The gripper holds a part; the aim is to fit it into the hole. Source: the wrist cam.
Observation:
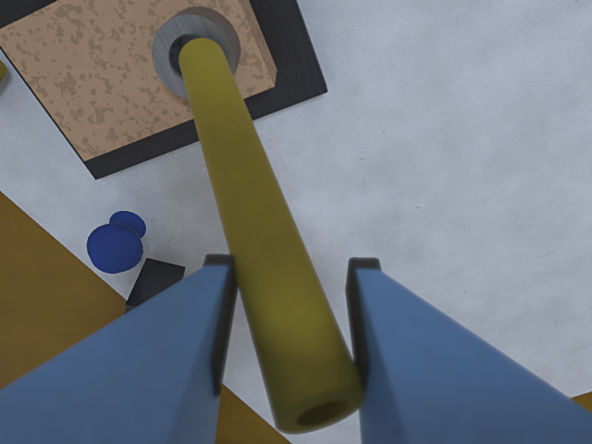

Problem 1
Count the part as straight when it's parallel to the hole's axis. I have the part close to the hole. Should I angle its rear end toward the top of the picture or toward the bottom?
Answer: Top
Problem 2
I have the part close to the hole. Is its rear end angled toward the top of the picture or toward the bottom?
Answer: Bottom
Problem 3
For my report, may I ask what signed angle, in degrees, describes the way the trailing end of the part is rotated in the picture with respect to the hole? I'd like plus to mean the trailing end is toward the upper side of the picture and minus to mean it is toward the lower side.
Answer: -12°
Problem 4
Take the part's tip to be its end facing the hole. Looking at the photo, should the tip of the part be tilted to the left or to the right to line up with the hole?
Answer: To the right.
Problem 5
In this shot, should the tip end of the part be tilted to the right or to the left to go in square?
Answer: It should be tilted to the right.
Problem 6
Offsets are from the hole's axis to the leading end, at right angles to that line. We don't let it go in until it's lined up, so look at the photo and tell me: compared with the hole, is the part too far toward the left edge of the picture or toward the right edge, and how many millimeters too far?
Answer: Toward the right edge, 4 mm
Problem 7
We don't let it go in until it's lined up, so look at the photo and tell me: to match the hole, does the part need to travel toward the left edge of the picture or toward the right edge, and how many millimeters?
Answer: Toward the left edge, 4 mm
